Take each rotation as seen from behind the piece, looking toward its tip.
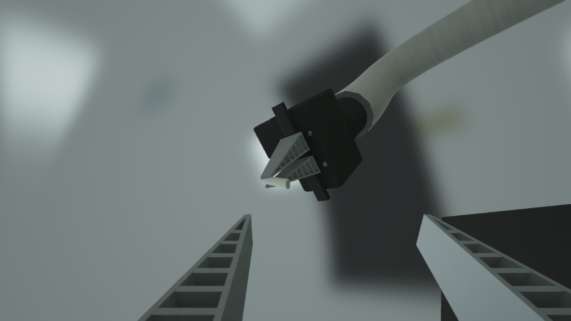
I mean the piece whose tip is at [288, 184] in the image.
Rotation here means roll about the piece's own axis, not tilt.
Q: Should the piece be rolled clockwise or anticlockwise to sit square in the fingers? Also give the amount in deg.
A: Clockwise, 32°
